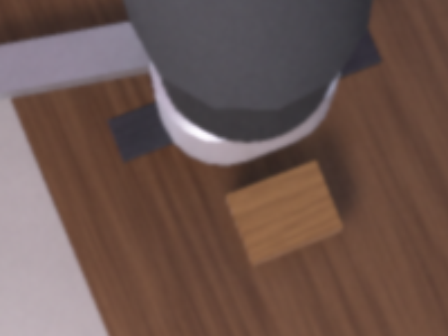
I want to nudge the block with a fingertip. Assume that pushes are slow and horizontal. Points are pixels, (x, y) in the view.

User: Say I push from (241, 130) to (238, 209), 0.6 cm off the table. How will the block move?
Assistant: It slides, and turns counterclockwise by about 35° (seen from above).
